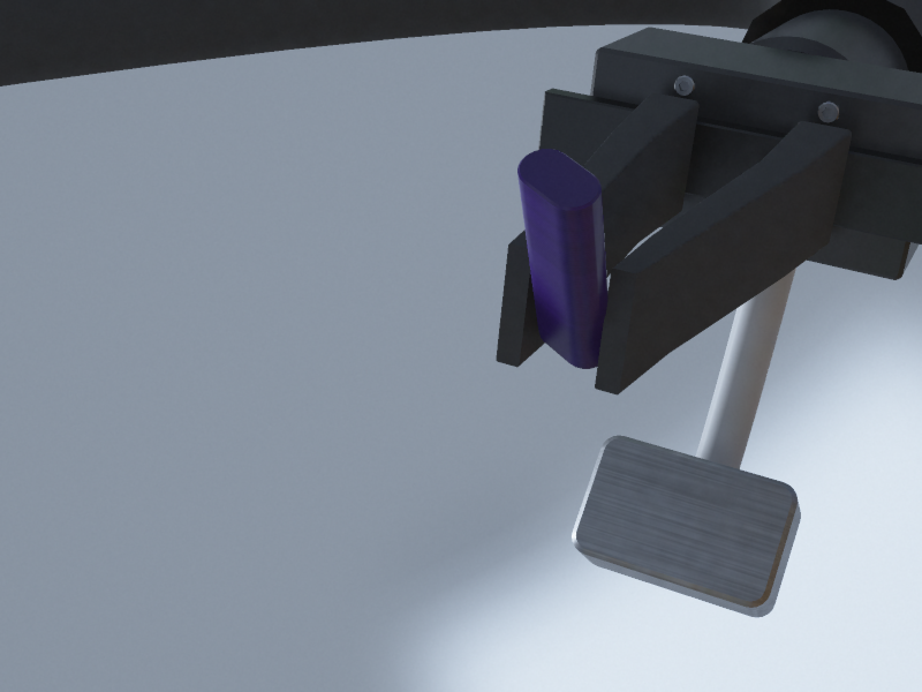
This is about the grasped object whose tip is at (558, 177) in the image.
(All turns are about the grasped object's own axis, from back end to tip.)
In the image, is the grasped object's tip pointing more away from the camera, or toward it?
toward
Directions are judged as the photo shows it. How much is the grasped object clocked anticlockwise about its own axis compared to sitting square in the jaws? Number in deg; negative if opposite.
-25.5
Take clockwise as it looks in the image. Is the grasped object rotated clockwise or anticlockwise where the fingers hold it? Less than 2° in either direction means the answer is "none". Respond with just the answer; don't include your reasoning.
clockwise
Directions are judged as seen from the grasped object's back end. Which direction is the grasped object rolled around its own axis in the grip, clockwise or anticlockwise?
anticlockwise
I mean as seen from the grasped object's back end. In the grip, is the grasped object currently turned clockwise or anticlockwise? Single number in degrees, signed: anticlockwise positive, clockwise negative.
+25.5
